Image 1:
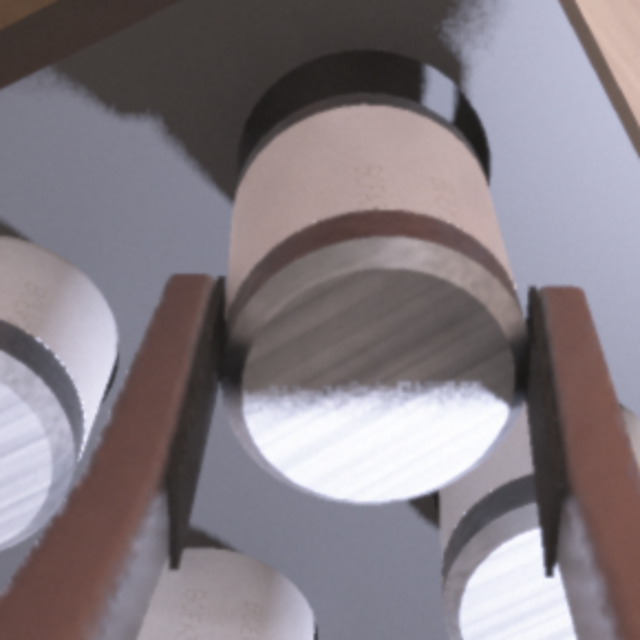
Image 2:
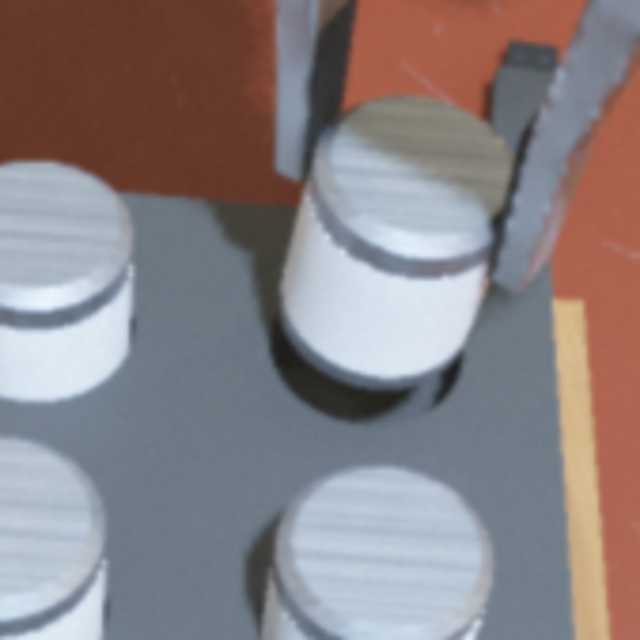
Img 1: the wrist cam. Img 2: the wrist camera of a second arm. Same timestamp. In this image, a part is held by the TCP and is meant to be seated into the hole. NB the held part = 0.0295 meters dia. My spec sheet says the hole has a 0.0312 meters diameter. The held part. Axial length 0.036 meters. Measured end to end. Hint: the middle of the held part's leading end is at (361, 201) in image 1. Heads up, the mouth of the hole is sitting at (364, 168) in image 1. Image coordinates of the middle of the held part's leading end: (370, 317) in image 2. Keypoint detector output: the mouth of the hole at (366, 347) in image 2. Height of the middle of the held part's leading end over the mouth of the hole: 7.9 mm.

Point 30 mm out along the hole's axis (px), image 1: (354, 296)
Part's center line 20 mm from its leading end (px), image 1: (370, 292)
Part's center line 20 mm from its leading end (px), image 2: (397, 237)
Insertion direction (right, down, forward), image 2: [-0.05, 0.56, 0.83]
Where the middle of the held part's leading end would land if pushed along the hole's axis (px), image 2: (364, 348)
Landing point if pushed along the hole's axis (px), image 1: (363, 171)
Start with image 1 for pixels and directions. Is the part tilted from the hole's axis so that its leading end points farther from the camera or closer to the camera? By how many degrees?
1° closer
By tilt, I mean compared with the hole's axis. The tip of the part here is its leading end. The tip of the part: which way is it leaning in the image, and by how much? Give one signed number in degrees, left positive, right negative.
5°
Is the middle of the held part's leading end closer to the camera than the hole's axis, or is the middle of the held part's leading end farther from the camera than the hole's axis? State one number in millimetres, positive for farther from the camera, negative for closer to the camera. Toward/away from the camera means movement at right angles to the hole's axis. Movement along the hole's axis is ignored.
0.5
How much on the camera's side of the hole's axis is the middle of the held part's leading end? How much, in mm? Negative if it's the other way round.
-0.5
